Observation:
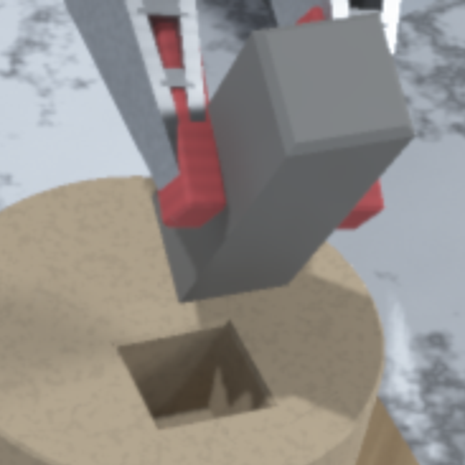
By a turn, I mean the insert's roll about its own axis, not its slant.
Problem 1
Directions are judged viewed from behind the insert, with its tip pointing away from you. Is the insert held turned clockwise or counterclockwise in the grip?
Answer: Counterclockwise
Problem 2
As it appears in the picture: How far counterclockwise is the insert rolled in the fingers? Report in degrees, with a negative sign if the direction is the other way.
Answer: +4.4
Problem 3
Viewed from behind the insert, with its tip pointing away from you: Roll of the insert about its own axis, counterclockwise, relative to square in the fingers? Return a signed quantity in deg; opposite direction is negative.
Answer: +4.4
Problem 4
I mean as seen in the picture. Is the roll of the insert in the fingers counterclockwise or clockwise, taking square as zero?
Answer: Counterclockwise
